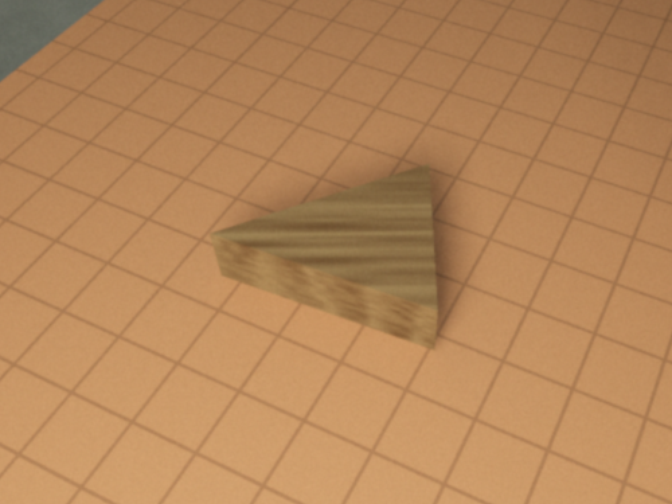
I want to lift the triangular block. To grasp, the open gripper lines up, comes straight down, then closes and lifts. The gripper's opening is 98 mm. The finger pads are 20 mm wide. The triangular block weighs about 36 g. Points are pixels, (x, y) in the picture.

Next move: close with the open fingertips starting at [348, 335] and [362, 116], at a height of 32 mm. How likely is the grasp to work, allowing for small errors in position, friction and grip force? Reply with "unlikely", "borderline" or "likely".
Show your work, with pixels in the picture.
Way in: clear.
Between the pads: nothing. They close 9 mm short of it.
Answer: unlikely
